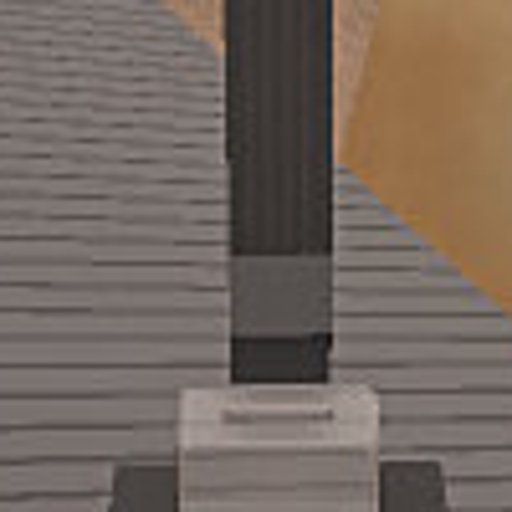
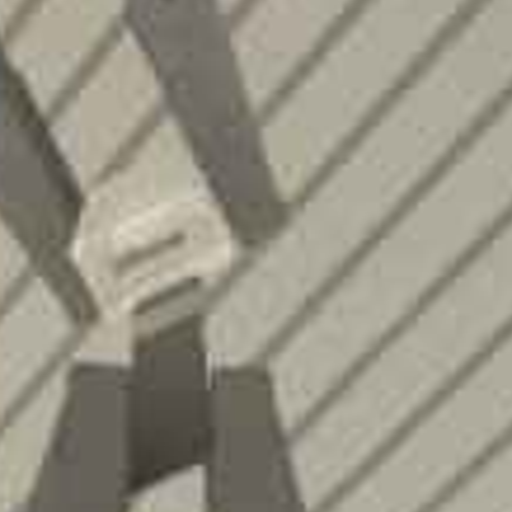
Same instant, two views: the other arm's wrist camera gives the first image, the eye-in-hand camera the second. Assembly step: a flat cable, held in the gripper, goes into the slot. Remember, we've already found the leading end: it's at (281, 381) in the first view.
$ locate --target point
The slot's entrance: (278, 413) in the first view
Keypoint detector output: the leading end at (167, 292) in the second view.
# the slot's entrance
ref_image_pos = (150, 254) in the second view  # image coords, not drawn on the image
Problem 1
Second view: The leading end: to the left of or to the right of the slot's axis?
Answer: right

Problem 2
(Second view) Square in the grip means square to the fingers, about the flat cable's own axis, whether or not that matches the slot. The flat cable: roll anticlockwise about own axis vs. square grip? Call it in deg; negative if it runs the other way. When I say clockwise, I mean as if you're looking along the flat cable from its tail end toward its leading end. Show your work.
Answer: Across its leading end, its midline runs from (135, 308) to (200, 277)
Square in the fingers, that would run from (131, 292) to (204, 293)
So it's rolled about 28° anticlockwise
=> +28

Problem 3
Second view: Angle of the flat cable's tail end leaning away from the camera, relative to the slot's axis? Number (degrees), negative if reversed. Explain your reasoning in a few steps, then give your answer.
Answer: Leading end at (167, 292)
30 mm back along its center line: (168, 420)
If it were straight, that would be at (156, 401)
The difference has a component of 17.0 px further from the camera
At about 10.93 px/mm, that's 17.0 / 10.93 = 1.6 mm
Its tail end leans asin(1.6 / 30) = 3° that way, so its leading end points nearer to the camera
=> +3

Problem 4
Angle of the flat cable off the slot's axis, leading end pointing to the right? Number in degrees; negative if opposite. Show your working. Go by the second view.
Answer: Leading end at (167, 292)
30 mm back along its center line: (168, 420)
If it were straight, that would be at (156, 401)
The difference has a component of 14.0 px to the right
At about 11.76 px/mm, that's 14.0 / 11.76 = 1.2 mm
Its tail end leans asin(1.2 / 30) = 2° that way, so its leading end points to the left
=> -2

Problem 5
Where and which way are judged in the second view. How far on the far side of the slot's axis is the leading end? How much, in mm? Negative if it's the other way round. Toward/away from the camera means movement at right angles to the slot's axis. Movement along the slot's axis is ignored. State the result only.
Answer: +3.7

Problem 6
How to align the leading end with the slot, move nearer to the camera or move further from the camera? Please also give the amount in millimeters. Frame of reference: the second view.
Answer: 3.7 mm nearer
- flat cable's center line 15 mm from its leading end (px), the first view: (279, 185)
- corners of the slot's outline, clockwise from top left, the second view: (111, 264), (181, 230), (188, 244), (119, 278)
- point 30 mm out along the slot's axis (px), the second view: (135, 357)
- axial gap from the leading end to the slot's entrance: 0.2 mm
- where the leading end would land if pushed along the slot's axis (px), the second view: (167, 292)
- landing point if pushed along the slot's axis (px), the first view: (281, 383)
